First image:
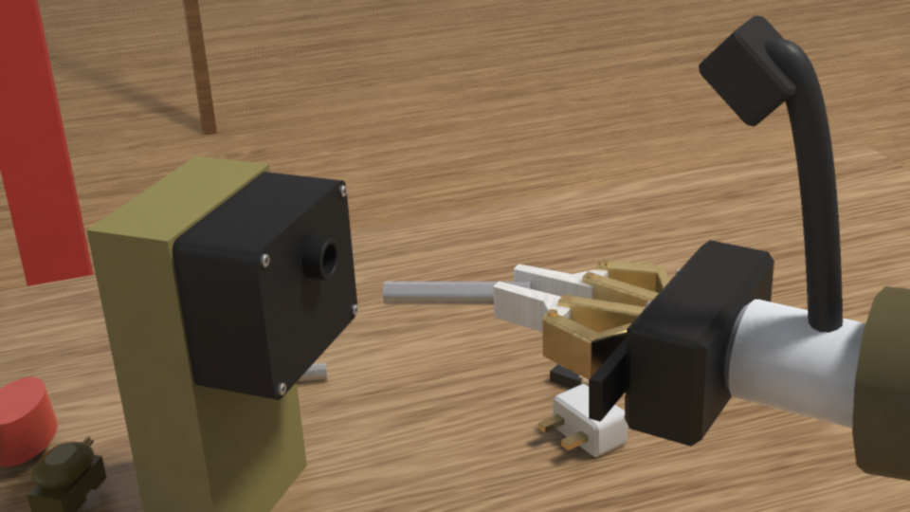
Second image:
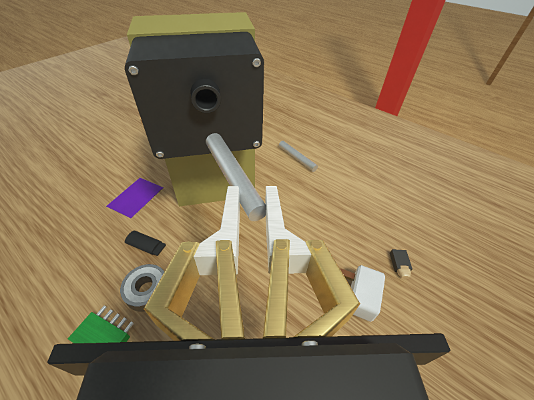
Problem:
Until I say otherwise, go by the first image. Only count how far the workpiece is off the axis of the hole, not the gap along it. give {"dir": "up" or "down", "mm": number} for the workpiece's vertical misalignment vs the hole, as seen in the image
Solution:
{"dir": "down", "mm": 12.2}
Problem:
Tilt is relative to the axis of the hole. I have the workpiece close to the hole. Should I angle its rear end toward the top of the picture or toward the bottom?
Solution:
Bottom
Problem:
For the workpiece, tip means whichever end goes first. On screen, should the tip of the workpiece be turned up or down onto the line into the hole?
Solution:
up
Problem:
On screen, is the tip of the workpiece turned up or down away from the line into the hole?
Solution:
down
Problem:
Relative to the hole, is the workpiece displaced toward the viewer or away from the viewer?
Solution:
Away from the viewer
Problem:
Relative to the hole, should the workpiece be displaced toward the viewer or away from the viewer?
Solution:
Toward the viewer
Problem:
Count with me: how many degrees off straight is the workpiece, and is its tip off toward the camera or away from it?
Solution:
12 degrees, toward the camera.
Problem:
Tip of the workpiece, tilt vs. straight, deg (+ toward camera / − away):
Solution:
12°
